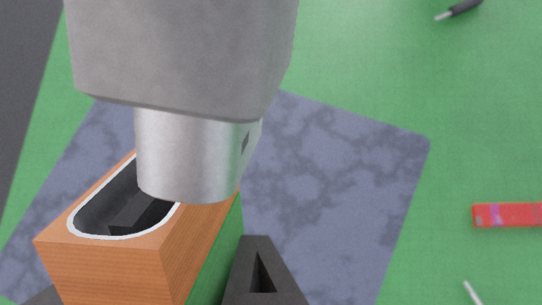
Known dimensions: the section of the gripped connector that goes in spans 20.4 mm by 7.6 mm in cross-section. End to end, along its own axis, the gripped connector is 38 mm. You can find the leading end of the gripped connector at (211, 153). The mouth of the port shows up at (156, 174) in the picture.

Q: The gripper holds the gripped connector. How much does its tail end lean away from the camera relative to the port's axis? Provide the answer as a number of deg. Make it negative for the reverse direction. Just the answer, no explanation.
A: +1.2
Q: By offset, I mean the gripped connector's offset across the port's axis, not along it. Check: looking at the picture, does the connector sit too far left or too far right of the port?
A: Too far right
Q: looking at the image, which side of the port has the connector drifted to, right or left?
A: right
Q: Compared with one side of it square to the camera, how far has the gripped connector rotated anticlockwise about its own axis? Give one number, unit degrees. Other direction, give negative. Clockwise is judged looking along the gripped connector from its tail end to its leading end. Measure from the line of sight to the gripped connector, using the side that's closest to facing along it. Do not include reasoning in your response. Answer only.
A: -13.4
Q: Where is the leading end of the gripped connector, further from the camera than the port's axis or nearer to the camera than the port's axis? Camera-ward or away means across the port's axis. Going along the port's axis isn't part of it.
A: Nearer
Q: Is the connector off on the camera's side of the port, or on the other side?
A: the camera's side
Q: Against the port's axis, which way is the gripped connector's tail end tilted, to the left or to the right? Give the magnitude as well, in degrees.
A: Right, 10.2°
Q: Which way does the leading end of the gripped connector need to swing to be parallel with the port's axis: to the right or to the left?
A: Right
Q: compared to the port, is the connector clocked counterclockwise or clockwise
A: counterclockwise
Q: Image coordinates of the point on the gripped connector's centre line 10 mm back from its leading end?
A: (216, 43)
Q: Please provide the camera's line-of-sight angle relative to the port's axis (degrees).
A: 63.2°
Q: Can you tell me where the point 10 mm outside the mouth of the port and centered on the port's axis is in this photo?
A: (133, 80)
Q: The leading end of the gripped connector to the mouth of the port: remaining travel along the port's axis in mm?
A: 3.6 mm
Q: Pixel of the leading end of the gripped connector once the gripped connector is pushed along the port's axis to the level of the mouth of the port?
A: (215, 185)
